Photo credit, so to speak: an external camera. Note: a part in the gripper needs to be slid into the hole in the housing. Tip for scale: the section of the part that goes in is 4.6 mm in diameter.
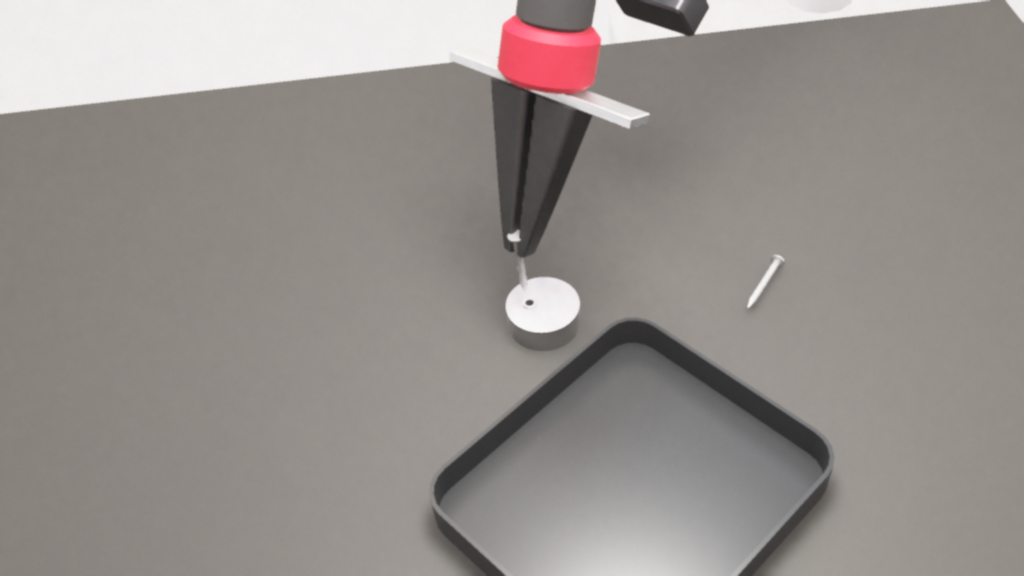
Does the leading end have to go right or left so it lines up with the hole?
Right

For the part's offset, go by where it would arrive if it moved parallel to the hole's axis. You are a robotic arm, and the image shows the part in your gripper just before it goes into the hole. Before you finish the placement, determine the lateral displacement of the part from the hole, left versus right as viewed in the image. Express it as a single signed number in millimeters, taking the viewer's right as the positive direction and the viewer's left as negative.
-2.1 mm
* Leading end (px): (525, 291)
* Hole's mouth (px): (529, 302)
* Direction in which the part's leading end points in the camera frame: [0.12, 0.70, 0.70]
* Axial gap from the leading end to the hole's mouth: 12.2 mm
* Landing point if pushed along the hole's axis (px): (526, 304)
